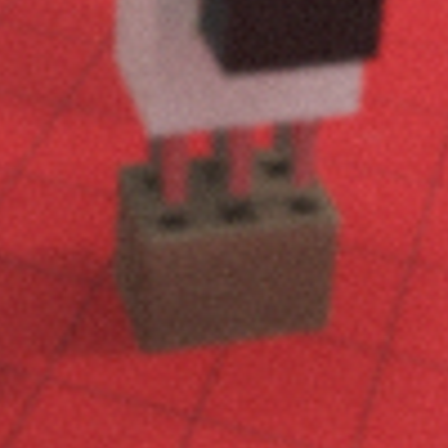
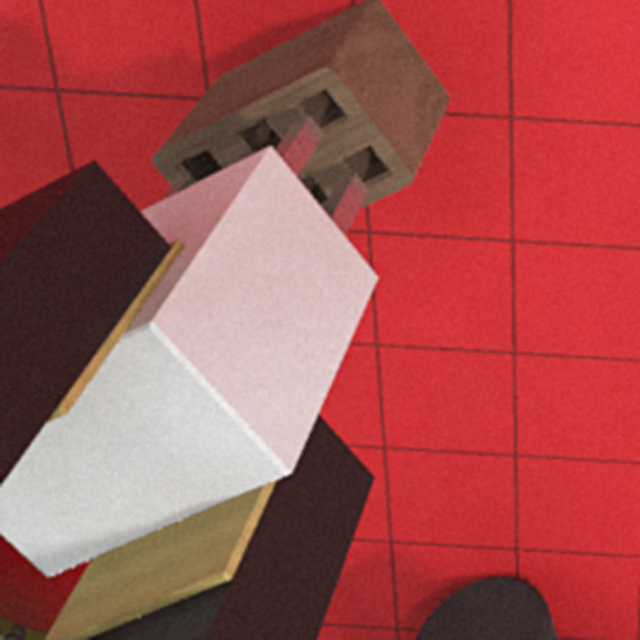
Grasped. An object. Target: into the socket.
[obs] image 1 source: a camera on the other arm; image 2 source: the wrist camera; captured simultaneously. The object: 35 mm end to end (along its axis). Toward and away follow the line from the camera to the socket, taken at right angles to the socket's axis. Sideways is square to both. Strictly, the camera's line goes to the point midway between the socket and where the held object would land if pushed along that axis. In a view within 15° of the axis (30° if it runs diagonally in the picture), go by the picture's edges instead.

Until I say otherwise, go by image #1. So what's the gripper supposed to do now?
It's lined up and straight, so guide it straight in.
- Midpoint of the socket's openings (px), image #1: (227, 191)
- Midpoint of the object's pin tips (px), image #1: (227, 169)
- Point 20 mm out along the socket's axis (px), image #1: (237, 52)
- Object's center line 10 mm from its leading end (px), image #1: (232, 100)
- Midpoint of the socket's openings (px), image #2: (282, 169)
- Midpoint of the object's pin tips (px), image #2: (269, 188)
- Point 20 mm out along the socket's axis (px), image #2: (202, 294)
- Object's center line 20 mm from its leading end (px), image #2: (184, 320)
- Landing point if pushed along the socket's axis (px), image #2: (281, 170)
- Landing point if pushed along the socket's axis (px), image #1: (225, 191)
